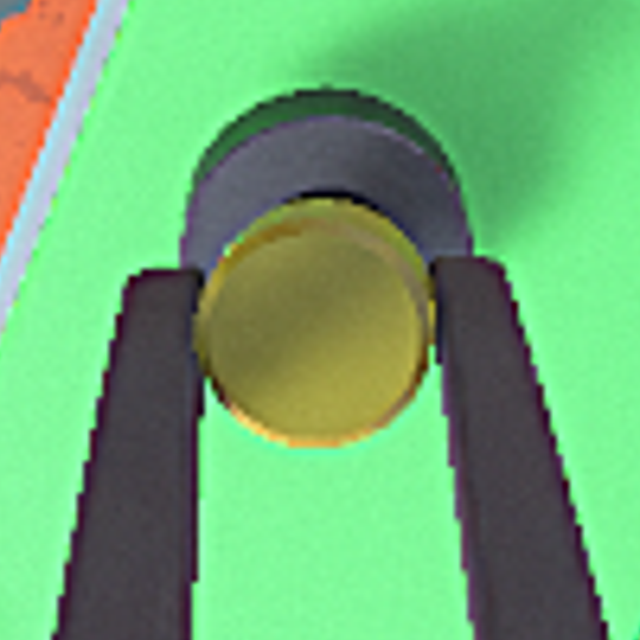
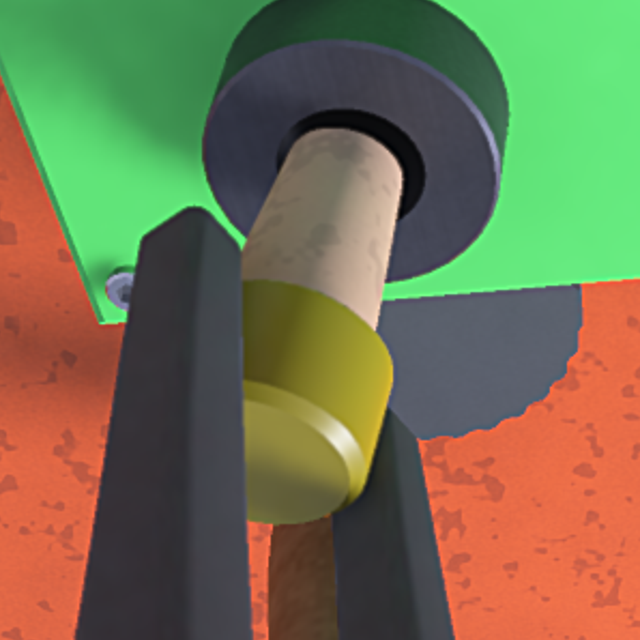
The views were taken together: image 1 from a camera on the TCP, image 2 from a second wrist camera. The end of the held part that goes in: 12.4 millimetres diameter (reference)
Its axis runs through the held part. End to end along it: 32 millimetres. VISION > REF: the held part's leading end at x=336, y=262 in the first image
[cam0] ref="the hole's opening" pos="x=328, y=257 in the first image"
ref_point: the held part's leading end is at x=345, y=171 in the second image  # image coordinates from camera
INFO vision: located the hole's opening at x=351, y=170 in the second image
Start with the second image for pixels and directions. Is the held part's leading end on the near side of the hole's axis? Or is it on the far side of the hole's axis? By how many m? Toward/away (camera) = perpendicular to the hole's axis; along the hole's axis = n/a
0.001 m to the near side
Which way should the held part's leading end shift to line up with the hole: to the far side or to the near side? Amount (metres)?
0.001 m to the far side
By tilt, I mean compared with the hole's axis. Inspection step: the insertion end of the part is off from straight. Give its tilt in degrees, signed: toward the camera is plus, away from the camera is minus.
10°
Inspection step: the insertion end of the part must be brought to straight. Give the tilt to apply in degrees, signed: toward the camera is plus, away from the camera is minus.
-10°
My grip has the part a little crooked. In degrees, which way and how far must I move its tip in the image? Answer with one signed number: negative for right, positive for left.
4°
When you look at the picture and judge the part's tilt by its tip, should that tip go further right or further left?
The tip should go further left.
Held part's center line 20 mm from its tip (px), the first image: x=323, y=306
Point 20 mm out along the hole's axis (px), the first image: x=332, y=340
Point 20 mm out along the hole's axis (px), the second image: x=317, y=319
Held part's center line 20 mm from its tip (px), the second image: x=288, y=345
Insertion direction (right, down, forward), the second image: [0.03, -0.65, 0.76]
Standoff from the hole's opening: 0.001 m
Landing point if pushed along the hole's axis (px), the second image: x=347, y=164
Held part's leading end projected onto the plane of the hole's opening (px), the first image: x=336, y=258
